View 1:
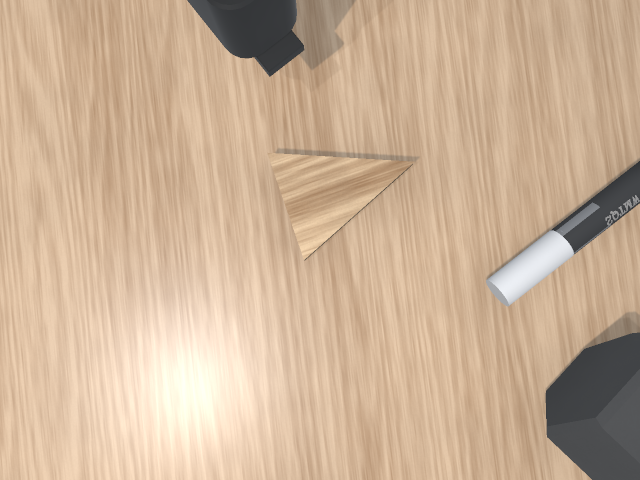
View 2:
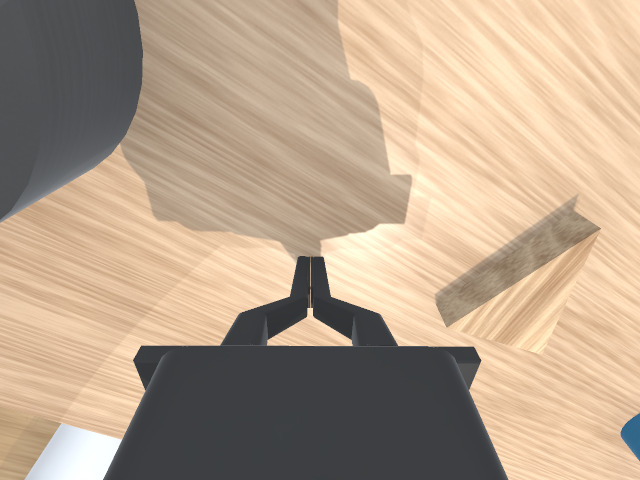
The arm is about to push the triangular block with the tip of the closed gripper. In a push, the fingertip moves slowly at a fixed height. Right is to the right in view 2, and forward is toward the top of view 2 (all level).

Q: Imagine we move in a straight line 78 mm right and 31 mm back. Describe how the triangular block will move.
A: It slides, and turns counterclockwise by about 30° (seen from above).

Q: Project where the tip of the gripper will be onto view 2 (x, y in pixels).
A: [471, 316]

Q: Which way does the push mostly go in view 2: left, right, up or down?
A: right

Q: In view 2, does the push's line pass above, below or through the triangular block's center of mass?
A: Below it
